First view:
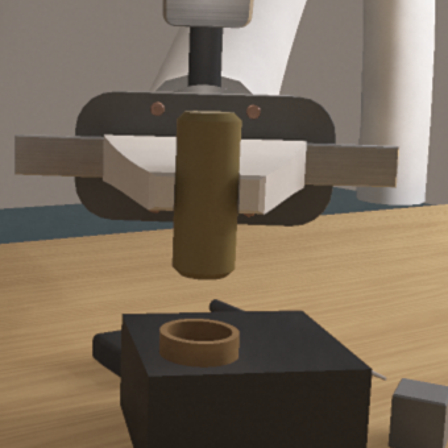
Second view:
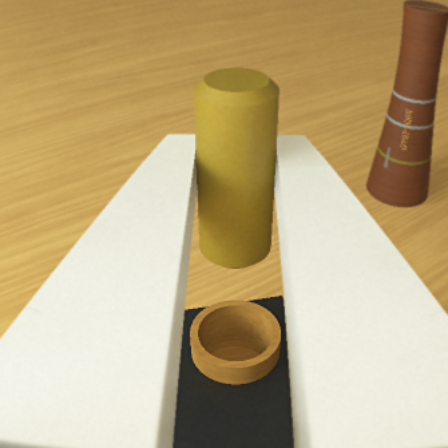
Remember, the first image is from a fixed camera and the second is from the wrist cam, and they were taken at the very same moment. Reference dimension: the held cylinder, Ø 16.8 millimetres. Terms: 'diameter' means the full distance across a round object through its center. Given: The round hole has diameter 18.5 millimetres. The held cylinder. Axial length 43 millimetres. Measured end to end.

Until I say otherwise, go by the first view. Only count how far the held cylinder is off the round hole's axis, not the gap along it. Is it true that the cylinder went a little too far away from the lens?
No

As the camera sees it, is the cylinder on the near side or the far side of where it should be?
the near side
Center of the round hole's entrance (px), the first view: (199, 330)
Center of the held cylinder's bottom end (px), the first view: (203, 274)
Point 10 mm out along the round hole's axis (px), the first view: (200, 296)
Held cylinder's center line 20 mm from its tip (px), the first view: (206, 199)
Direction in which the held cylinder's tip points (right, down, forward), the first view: [-0.03, 0.99, 0.15]
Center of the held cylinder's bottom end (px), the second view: (235, 250)
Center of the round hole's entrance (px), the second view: (235, 332)
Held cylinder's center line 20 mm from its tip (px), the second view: (235, 179)
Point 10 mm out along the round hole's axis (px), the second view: (235, 303)
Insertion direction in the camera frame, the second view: [-0.01, 0.84, 0.55]
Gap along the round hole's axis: 18.6 mm
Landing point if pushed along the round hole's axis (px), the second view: (234, 305)
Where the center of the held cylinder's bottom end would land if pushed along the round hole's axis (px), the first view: (200, 341)
